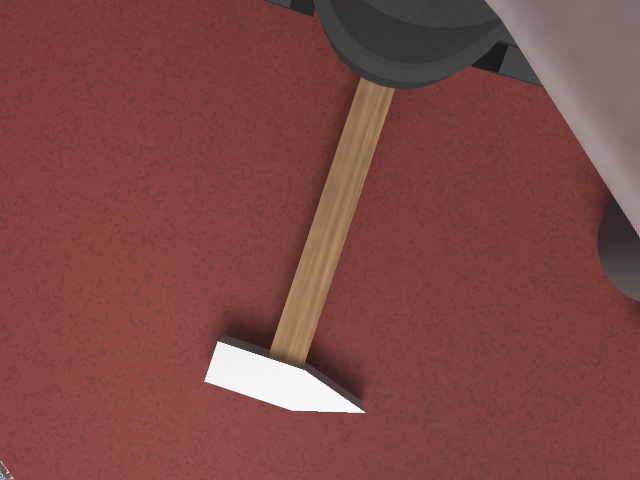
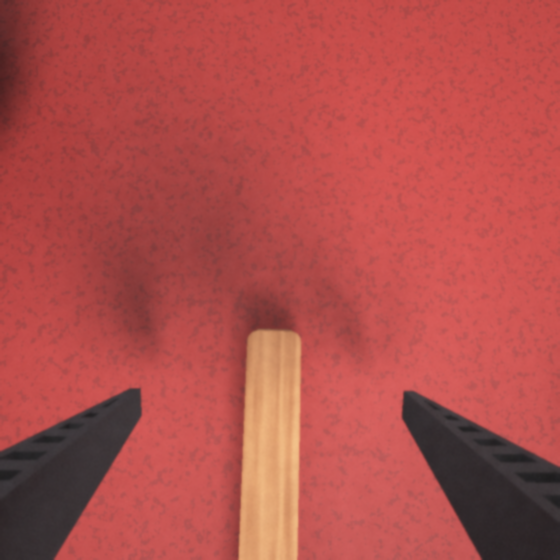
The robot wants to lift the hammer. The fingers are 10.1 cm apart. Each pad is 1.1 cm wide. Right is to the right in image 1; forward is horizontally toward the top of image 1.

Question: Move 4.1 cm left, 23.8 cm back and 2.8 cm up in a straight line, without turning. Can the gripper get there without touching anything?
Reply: Yes.
